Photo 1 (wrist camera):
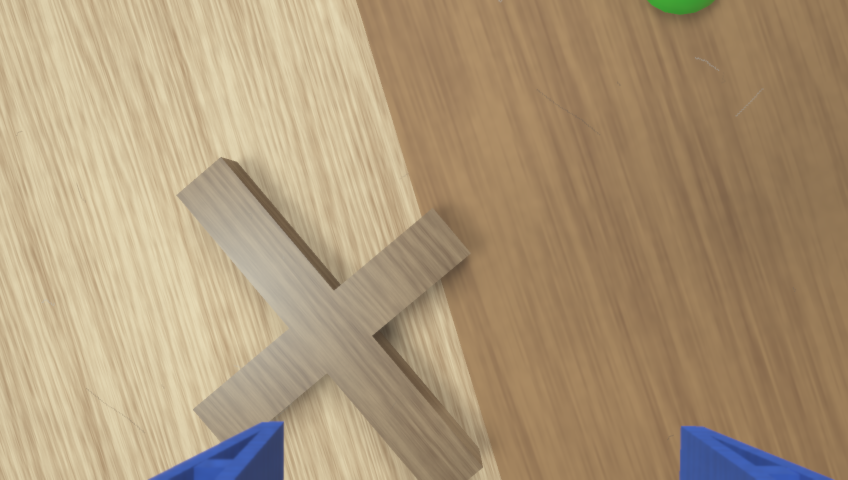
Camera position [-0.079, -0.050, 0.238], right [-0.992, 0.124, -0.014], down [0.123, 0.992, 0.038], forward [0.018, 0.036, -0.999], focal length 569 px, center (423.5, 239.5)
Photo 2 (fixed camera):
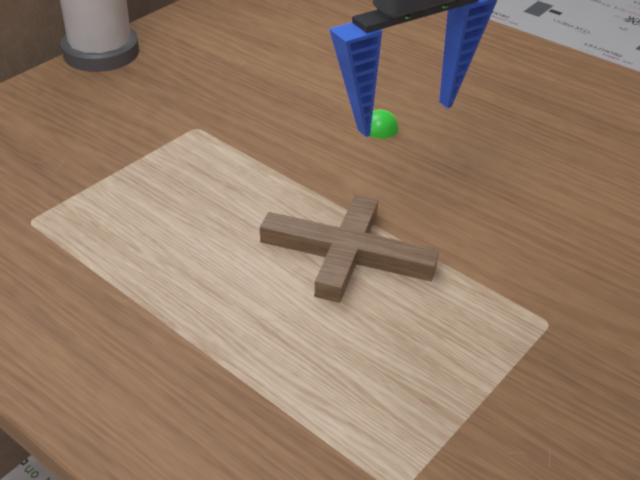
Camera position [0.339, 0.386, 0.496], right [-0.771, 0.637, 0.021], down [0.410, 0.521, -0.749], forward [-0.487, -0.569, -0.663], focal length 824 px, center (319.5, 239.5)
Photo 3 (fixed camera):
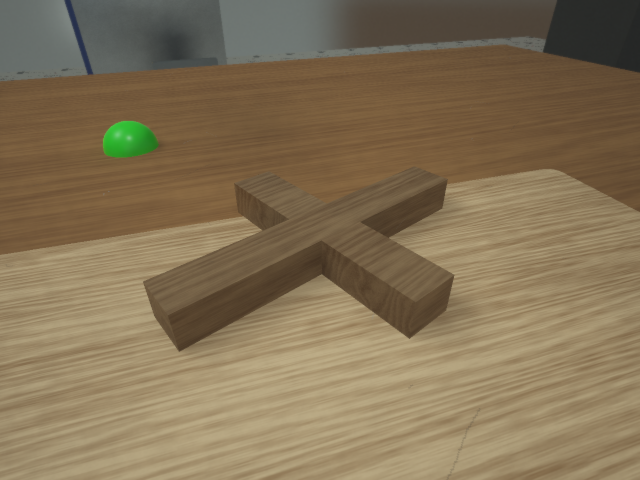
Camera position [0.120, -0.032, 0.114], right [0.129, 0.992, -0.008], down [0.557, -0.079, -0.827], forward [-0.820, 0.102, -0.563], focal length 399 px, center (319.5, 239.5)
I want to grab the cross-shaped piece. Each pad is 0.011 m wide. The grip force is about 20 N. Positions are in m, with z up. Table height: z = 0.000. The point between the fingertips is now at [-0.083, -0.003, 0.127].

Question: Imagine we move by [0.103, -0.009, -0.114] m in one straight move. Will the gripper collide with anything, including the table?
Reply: Yes
